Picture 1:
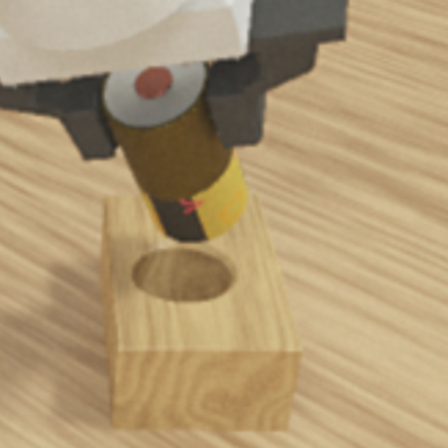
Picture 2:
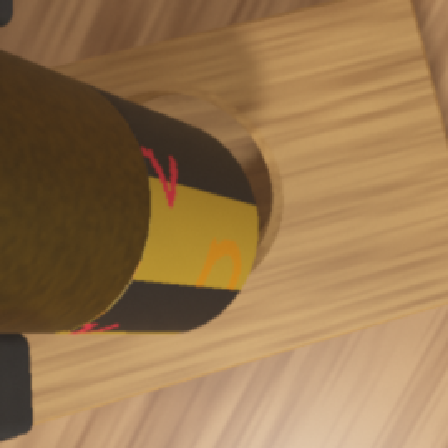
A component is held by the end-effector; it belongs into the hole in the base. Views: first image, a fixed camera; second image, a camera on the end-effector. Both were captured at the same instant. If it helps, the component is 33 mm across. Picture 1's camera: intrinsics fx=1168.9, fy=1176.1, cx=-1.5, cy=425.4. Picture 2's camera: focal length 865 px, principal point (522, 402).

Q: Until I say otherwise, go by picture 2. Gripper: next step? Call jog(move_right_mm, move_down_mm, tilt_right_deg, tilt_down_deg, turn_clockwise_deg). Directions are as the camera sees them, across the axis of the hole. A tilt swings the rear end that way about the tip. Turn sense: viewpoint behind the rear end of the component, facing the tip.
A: jog(-1.7, -3.1, 26, 14, 0)
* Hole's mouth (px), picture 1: (181, 270)
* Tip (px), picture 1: (199, 201)
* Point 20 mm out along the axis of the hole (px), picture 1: (187, 220)
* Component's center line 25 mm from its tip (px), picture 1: (182, 157)
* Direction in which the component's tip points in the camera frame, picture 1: [0.36, 0.40, 0.84]
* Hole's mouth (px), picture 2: (173, 192)
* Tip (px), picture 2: (164, 228)
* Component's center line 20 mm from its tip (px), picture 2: (70, 210)
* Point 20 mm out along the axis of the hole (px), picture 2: (156, 204)
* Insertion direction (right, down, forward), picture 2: [-0.24, -0.32, 0.92]
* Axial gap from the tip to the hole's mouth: 26.6 mm
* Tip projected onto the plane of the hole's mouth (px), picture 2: (184, 209)
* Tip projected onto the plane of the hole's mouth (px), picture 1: (191, 269)

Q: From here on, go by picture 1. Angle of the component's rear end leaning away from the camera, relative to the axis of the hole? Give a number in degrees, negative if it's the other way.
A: -26

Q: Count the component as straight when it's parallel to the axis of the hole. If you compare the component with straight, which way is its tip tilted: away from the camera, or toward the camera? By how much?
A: Away from the camera, 26 degrees

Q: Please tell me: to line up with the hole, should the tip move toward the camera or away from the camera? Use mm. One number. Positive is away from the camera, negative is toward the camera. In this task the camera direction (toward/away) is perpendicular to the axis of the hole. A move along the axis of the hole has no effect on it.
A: -1.4

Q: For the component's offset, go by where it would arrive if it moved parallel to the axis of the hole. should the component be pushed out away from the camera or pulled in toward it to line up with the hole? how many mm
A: pulled in toward the camera, 1.4 mm
